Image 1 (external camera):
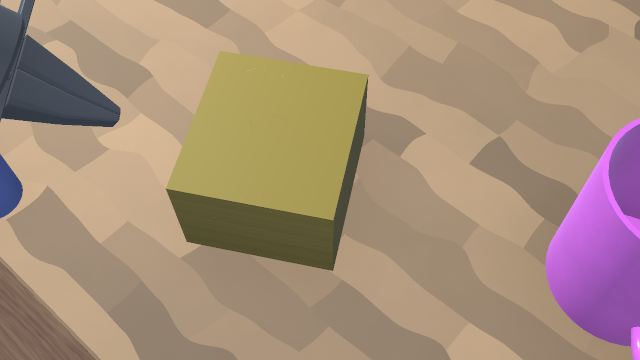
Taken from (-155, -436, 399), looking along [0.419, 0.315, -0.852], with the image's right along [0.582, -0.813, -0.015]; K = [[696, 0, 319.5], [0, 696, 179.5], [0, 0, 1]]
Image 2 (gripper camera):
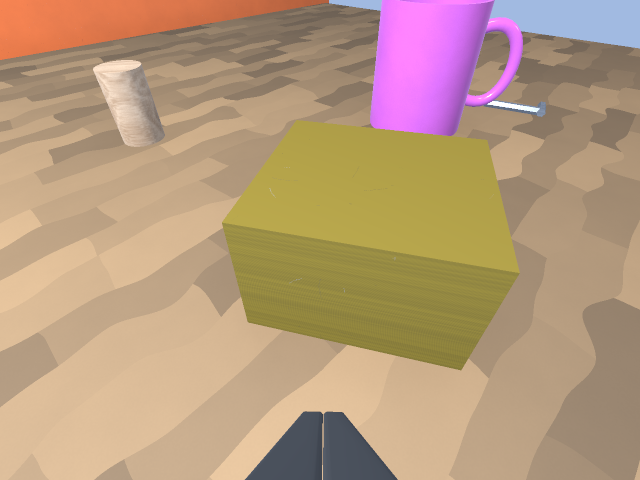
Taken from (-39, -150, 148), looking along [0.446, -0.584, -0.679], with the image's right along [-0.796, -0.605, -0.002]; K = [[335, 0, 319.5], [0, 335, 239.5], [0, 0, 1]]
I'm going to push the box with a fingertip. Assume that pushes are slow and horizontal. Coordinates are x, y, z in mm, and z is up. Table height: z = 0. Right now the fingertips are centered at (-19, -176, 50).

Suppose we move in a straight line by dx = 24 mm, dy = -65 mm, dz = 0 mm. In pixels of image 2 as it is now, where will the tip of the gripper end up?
(370, 250)

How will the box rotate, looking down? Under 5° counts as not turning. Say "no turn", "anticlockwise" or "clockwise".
no turn

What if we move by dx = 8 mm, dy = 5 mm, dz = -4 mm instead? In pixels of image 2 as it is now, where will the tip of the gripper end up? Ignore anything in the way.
(289, 426)

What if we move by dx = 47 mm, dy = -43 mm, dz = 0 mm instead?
(293, 257)

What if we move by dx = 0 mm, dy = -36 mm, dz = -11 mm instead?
(383, 347)

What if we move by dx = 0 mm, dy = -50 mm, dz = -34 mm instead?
(393, 351)

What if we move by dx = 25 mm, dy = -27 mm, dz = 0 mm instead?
(311, 311)

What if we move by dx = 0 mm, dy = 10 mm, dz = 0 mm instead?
(300, 456)

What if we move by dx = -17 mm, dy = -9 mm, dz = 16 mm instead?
(405, 412)
